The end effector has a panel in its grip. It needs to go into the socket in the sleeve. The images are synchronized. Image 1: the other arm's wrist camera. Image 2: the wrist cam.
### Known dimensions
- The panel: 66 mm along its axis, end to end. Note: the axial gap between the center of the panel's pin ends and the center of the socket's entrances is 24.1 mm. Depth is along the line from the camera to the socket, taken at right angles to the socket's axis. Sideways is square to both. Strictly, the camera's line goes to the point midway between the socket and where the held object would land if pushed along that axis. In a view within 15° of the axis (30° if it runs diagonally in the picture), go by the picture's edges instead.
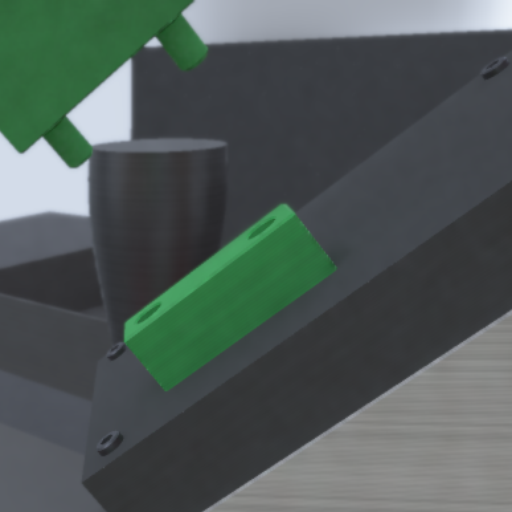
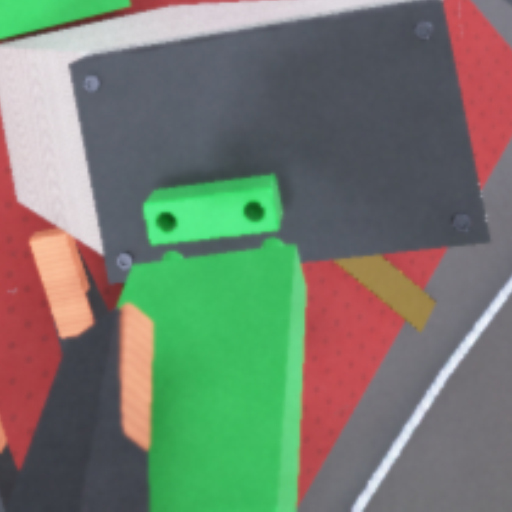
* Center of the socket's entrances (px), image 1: x=202, y=271
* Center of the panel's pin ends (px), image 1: x=138, y=112
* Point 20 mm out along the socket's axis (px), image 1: x=118, y=166
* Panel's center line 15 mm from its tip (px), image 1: x=71, y=29
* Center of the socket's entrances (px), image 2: x=209, y=217
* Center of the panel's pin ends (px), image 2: x=222, y=253
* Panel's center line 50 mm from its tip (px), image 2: x=181, y=451
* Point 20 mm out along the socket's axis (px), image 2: x=193, y=250
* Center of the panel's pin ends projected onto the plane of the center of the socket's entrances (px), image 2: x=239, y=212
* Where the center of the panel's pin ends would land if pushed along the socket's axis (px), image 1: x=241, y=242
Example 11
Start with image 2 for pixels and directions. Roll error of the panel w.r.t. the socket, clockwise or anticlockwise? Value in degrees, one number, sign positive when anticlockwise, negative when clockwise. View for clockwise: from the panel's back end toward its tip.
1
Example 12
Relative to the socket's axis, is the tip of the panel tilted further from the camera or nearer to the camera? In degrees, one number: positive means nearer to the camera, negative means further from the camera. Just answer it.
9
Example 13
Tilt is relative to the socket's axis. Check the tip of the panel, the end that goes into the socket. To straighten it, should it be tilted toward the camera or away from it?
Away from it
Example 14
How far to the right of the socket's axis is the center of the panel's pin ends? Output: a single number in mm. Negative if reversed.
6
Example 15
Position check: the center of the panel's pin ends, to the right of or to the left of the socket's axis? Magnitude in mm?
Right, 6 mm
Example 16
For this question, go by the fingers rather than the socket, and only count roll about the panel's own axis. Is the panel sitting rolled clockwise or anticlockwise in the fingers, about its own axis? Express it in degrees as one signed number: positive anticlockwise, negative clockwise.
-26
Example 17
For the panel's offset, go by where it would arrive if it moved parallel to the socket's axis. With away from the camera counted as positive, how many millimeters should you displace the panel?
4 mm
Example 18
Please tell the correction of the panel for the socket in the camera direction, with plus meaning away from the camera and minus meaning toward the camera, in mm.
+4 mm
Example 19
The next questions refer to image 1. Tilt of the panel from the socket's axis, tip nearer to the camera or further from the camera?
Further
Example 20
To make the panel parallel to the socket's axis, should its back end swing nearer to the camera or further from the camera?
Further
